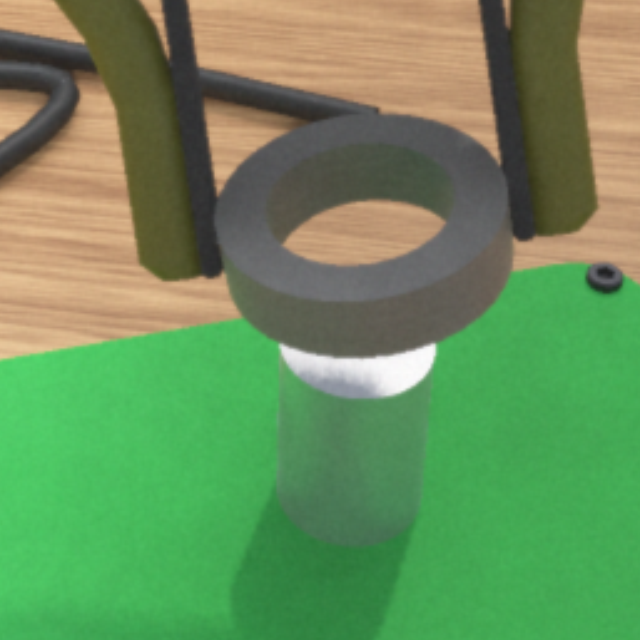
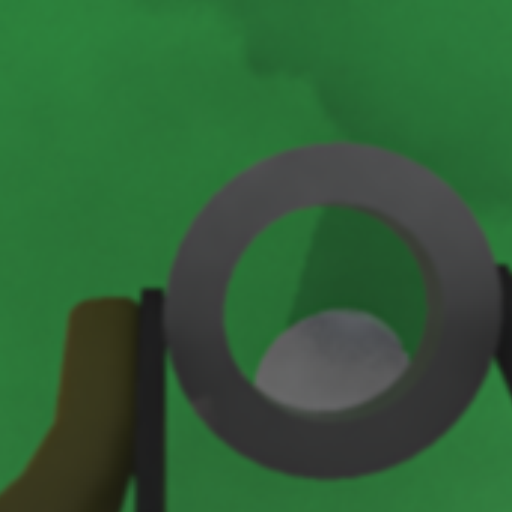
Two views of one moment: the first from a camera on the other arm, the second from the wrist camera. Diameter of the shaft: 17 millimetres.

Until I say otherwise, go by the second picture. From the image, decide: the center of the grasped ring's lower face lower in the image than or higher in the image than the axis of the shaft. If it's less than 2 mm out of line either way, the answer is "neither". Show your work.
Leading end at (325, 308), shaft at (334, 393)
Gap along the axis ≈ 21.0 mm
Pushed straight on, it lands at (334, 304)
Its miss has a component of 88.6 px up in the image
Scale that way ≈ 9.31 px/mm
Offset = 88.6 / 9.31 = 9.5 mm
Answer: Higher
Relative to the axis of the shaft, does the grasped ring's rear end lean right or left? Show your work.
Leading end at (325, 308)
10 mm back along its center line: (339, 313)
If it were straight, that would be at (319, 311)
The difference has a component of 19.4 px right
At about 12.26 px/mm, that's 19.4 / 12.26 = 1.6 mm
Its rear end leans asin(1.6 / 10) = 9° that way, so its leading end points left
Answer: Right
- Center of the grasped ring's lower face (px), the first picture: (367, 259)
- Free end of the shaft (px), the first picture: (356, 342)
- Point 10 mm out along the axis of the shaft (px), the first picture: (360, 275)
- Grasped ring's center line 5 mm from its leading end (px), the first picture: (361, 221)
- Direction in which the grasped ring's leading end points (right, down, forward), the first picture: [0.21, 0.81, 0.55]
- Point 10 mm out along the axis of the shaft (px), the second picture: (330, 402)
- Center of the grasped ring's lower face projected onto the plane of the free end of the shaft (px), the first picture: (359, 405)
